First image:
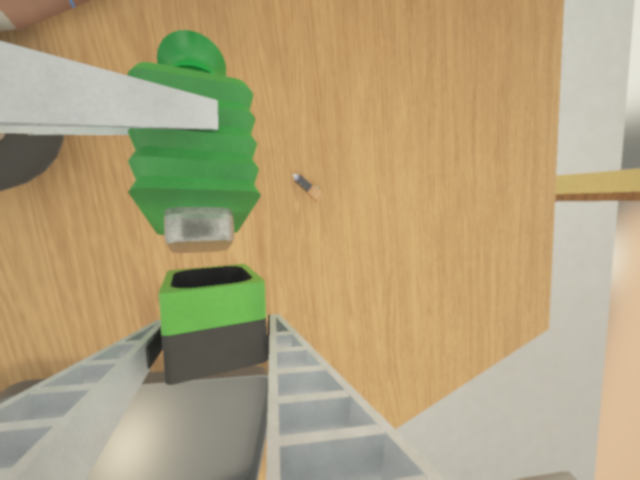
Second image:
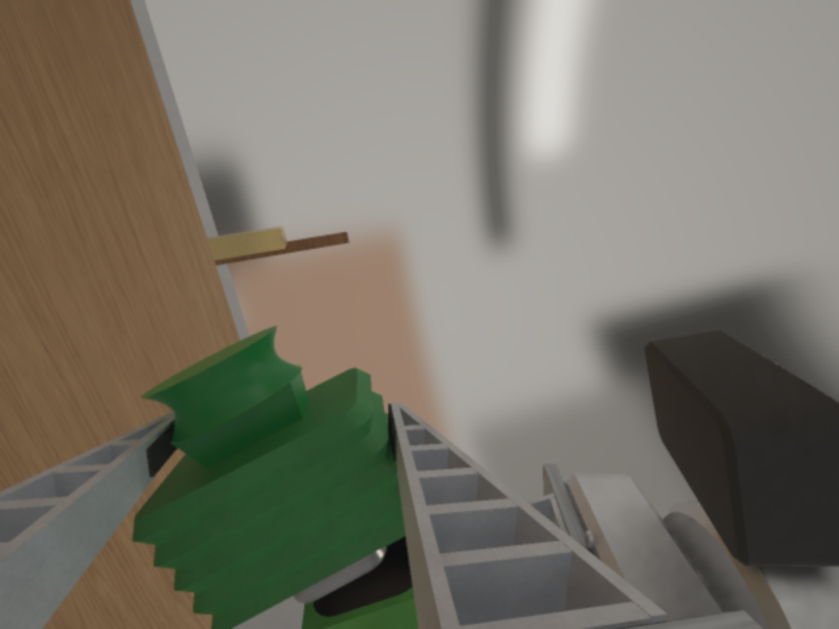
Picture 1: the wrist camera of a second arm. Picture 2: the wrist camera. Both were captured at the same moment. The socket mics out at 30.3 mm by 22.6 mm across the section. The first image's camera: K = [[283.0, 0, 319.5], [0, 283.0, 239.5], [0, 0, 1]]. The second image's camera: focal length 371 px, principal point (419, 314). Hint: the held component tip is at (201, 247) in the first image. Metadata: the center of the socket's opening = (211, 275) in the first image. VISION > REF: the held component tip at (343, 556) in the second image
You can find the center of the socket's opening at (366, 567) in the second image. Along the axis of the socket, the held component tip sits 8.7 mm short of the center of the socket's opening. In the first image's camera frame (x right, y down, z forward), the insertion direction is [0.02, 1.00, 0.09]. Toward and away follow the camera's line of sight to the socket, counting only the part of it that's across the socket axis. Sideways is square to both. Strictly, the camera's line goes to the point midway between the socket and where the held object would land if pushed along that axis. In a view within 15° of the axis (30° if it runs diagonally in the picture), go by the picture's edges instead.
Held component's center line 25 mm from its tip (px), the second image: (298, 488)

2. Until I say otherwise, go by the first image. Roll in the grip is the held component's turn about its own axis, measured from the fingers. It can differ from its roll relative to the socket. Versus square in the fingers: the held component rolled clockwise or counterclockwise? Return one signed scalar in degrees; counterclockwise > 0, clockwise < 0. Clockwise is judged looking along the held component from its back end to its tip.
-0.2

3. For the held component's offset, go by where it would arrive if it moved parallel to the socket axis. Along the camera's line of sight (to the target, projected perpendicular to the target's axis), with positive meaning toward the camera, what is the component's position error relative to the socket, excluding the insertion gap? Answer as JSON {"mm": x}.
{"mm": -4.4}

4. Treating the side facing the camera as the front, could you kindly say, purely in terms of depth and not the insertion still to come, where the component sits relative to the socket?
Behind it
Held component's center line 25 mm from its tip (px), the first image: (197, 174)
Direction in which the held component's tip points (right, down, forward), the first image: [0.10, 0.98, -0.14]
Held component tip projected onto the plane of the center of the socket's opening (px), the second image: (351, 580)

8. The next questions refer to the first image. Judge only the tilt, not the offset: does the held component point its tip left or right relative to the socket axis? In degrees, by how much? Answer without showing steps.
0.6° left

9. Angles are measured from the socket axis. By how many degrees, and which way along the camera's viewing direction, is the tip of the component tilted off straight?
14.2° toward the camera

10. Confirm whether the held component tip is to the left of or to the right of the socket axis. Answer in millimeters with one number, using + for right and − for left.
-2.6

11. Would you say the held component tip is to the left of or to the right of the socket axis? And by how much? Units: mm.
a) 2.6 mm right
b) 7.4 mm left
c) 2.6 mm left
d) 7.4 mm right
c
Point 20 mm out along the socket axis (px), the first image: (207, 212)
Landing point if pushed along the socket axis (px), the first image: (202, 273)
